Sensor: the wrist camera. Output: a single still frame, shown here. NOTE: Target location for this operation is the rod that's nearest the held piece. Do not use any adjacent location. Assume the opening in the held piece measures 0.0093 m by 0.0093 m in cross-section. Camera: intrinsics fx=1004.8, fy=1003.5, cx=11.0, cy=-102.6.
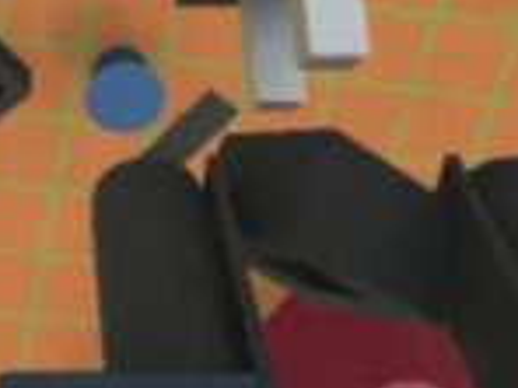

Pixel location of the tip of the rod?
[276, 108]

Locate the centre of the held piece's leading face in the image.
[339, 171]

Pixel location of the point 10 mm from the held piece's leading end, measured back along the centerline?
[315, 250]

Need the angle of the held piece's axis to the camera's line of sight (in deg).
73

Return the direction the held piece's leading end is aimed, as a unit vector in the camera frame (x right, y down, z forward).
[0.42, -0.81, 0.41]

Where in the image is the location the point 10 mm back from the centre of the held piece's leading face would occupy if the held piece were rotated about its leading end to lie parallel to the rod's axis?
[350, 259]

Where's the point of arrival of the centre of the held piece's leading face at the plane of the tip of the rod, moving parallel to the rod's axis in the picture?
[331, 102]

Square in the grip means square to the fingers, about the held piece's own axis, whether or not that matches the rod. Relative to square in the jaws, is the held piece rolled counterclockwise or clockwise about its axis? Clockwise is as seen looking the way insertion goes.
clockwise

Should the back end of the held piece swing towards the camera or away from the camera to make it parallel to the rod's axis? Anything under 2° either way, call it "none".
away

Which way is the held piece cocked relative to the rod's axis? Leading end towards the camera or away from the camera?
away

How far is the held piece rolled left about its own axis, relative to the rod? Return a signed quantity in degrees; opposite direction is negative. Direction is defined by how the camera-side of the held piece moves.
-25

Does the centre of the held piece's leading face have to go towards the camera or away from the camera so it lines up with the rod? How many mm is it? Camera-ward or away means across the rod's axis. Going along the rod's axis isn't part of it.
Unclear from this view: probably between 3 mm towards and 8 mm away. I'd look again from closer, or from another side.

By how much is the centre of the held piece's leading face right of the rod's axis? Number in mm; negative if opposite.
7

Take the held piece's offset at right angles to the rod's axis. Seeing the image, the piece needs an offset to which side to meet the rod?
The left

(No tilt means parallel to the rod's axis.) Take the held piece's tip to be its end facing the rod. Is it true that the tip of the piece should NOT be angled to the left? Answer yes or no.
no

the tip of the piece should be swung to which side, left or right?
left

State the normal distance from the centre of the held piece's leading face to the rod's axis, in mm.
7
